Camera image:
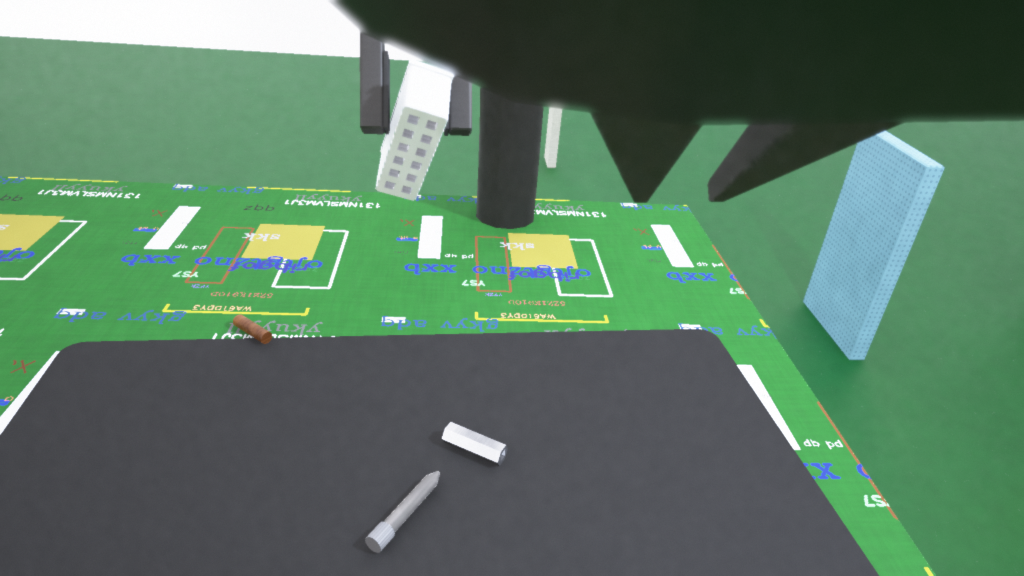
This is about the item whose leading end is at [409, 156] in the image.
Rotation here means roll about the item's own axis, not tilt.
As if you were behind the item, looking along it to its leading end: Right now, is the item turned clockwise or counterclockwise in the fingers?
Counterclockwise

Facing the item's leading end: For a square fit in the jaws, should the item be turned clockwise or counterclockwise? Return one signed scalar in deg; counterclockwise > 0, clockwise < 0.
+17.1
